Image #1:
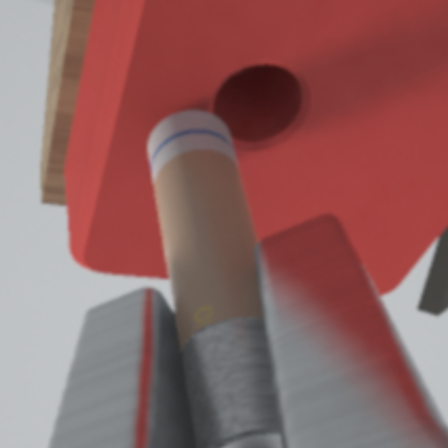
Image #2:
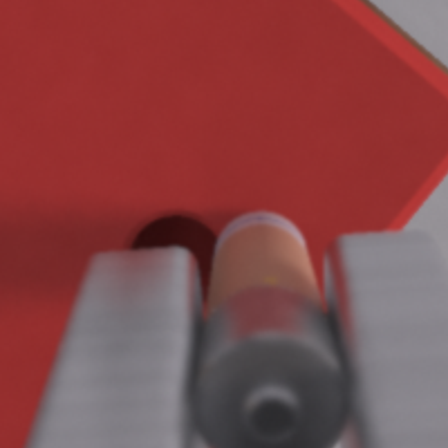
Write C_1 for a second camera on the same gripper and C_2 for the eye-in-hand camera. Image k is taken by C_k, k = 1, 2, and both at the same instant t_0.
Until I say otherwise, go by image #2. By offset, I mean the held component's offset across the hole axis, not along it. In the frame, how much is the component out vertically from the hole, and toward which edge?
1.0 mm, toward the top edge
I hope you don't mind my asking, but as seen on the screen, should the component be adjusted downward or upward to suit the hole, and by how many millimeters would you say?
Downward, 1.0 mm
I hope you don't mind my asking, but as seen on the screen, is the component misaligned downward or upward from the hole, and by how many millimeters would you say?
Upward, 1.0 mm
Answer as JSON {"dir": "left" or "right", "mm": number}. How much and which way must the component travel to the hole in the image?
{"dir": "left", "mm": 9.7}
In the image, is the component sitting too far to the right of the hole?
Yes
